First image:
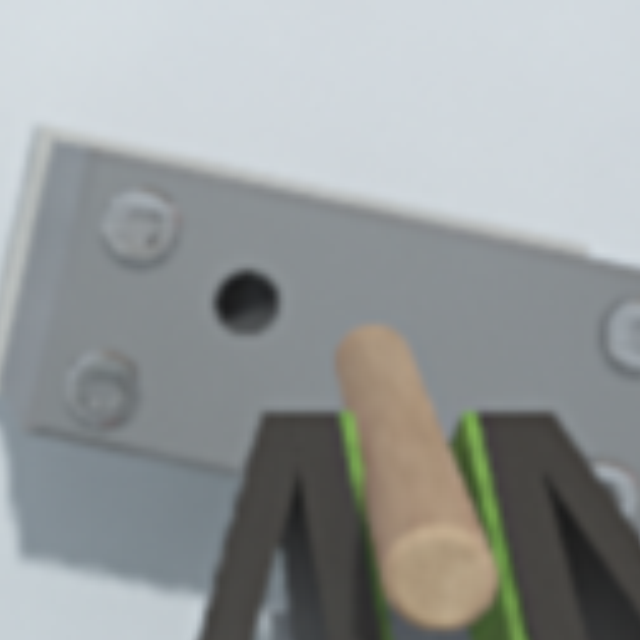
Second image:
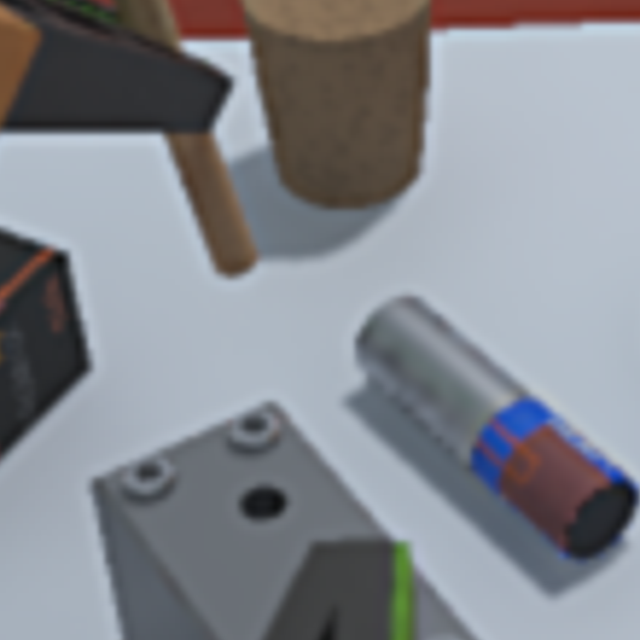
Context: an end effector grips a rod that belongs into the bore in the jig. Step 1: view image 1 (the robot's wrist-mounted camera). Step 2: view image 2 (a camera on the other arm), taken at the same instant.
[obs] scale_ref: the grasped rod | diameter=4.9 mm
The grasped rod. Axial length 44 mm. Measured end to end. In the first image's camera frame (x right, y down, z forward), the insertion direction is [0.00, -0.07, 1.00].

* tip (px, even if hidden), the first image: x=372, y=360
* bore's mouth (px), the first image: x=247, y=303
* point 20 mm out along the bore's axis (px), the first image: x=301, y=330
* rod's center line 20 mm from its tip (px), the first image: x=397, y=440
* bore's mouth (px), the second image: x=263, y=503
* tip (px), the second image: x=237, y=266
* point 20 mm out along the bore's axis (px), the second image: x=247, y=378
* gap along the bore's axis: 0.0367 m
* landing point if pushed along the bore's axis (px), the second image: x=268, y=507
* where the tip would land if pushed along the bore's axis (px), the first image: x=257, y=303

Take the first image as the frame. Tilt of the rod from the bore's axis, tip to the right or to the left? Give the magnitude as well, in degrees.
10.9° right

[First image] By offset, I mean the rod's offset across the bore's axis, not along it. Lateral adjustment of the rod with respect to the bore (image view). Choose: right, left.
Left

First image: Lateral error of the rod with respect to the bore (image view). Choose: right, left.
Right

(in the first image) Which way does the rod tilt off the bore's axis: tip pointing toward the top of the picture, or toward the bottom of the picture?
up

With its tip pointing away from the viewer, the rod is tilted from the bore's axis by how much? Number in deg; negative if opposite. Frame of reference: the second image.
-5.7

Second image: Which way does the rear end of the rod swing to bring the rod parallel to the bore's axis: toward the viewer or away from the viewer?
toward
